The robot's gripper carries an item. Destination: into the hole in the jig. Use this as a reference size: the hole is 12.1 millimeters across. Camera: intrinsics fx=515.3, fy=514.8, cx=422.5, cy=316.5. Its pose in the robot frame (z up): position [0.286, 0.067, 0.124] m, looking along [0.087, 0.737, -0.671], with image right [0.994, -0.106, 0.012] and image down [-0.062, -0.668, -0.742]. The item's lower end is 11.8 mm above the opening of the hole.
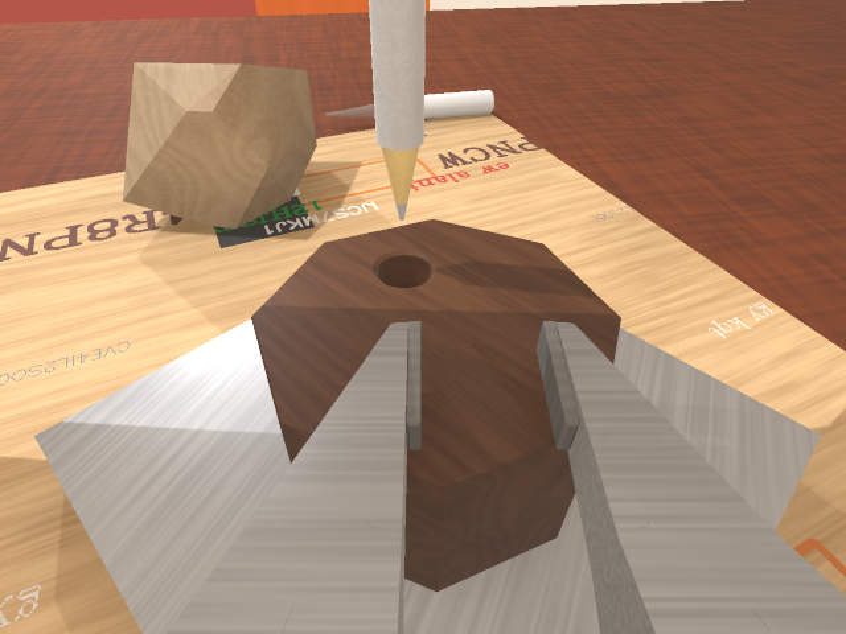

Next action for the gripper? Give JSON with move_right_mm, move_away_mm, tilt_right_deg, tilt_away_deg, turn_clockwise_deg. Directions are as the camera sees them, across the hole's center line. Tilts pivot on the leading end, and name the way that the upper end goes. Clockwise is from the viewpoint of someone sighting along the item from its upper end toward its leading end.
{"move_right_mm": 0.4, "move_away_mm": -0.6, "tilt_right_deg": 0, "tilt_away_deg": 0, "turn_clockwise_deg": 0}

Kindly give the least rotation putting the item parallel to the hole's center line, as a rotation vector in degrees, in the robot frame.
[0, 0, 0]

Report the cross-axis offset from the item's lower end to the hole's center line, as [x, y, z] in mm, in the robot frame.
[0.4, -0.6, 0.0]

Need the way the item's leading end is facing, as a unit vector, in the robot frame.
[0.00, 0.00, -1.00]

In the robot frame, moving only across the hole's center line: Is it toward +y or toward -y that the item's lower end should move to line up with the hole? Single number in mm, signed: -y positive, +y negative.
+0.6
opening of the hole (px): (404, 268)
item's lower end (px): (401, 219)
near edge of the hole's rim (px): (404, 285)
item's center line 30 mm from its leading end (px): (398, 60)
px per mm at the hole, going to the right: 4.6
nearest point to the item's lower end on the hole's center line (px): (403, 220)
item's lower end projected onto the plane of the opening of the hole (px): (402, 266)
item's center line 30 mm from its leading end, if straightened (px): (399, 60)
